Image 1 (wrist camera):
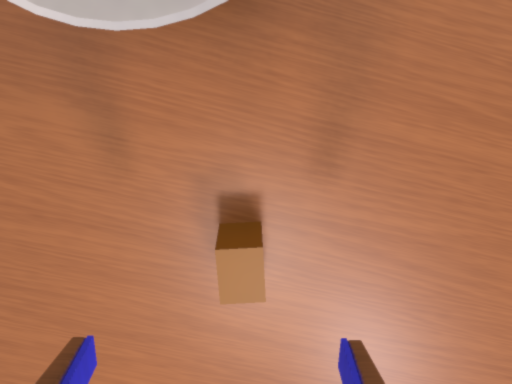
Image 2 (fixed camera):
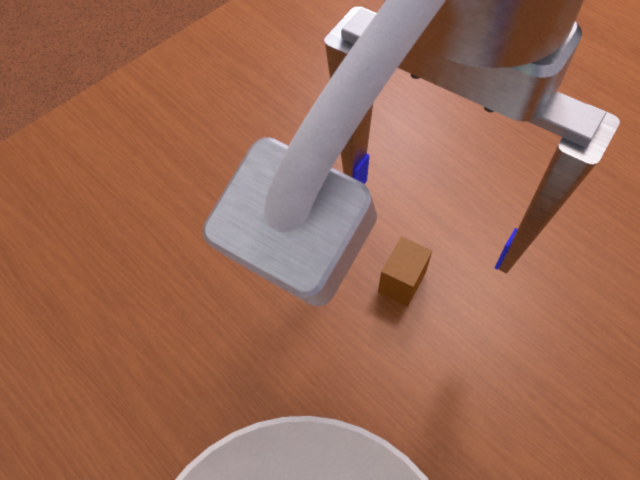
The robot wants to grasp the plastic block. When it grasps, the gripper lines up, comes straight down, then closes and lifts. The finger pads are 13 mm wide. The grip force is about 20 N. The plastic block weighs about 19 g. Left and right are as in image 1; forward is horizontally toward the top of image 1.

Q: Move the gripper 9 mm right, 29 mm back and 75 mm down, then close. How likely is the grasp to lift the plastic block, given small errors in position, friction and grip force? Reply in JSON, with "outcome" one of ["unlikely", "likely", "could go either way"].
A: {"outcome": "unlikely"}

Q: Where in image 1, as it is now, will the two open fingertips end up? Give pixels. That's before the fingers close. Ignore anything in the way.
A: (163, 298) and (324, 300)

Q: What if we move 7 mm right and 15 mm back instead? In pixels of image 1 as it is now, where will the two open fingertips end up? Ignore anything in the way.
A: (119, 381) and (354, 383)

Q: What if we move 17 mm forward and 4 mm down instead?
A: (93, 304) and (340, 307)
